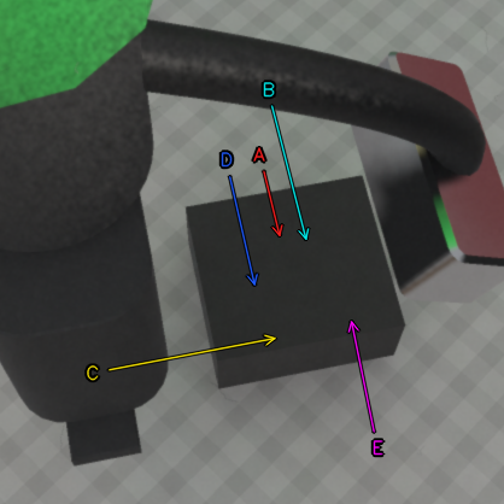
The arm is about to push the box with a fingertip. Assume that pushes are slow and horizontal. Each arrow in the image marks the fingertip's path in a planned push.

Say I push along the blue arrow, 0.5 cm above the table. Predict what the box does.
It slides, and turns counterclockwise by about 15° (seen from above).

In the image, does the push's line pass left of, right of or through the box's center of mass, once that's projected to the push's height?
Left of it

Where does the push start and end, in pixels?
From [229, 176] to [254, 284]
